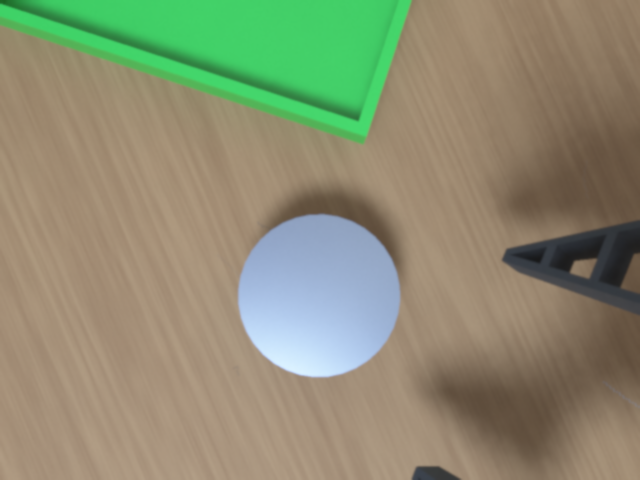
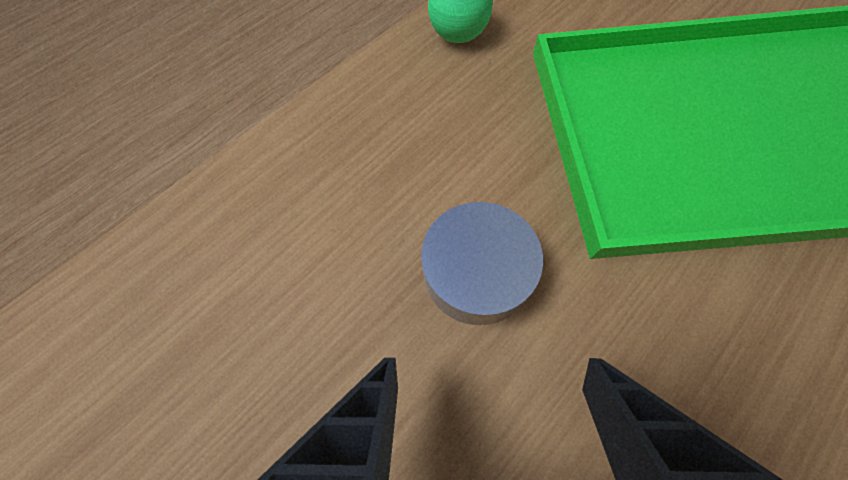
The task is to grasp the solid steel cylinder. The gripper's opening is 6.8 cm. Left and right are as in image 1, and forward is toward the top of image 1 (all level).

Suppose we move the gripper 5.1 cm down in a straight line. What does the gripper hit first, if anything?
The table
